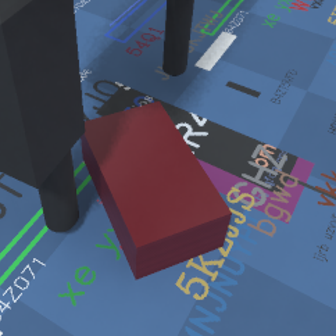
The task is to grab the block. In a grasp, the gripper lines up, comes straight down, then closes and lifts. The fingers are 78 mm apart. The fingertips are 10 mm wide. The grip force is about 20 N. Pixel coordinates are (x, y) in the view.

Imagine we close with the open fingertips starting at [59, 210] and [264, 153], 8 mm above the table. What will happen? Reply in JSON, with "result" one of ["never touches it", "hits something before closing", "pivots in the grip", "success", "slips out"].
{"result": "success"}
